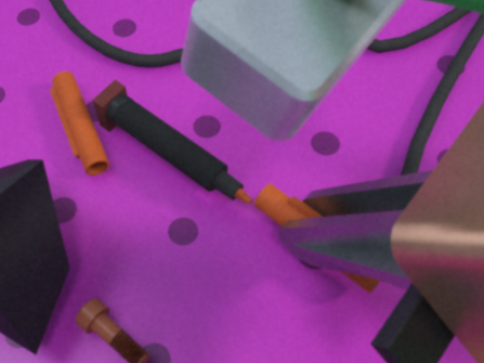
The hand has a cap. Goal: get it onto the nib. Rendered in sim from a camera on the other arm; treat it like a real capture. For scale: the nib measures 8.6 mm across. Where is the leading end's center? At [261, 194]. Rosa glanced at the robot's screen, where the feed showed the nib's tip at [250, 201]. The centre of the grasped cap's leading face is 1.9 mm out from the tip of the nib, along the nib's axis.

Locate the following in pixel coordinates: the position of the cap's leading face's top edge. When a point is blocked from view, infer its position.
[270, 183]
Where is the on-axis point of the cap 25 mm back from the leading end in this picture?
[312, 232]
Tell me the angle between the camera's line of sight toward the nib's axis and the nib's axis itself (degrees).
76
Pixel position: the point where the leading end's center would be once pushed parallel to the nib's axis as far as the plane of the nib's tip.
[258, 191]
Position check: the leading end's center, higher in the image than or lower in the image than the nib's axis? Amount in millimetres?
5 mm higher
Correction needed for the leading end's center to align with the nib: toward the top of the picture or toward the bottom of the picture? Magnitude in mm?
5 mm down
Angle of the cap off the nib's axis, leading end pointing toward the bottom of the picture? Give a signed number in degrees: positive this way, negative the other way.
-2
